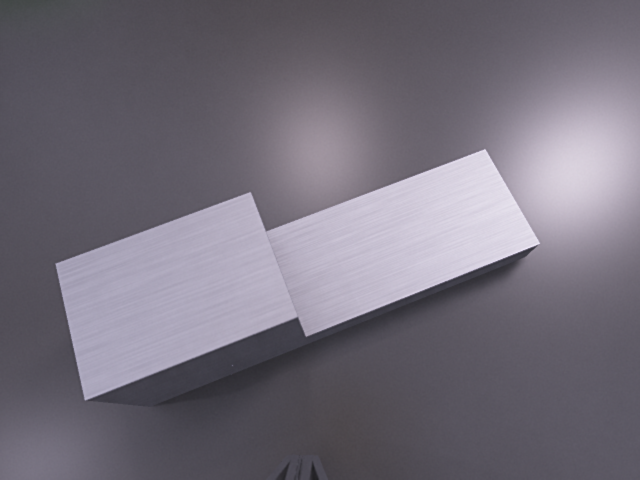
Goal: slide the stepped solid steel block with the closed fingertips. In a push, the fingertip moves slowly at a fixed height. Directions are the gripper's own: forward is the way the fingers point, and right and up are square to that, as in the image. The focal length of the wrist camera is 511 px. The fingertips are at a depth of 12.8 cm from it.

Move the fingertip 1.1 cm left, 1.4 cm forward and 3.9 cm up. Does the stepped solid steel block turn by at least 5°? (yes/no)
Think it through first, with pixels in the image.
The push goes from (302, 468) to (266, 305).
In the image, it goes mostly up.
The center of mass is at (265, 286). Projected to the push's height, it's at (257, 272).
The push's line passes through the center of mass.
Pushing up, through the center of mass, slides it with almost no turn.
Answer: no
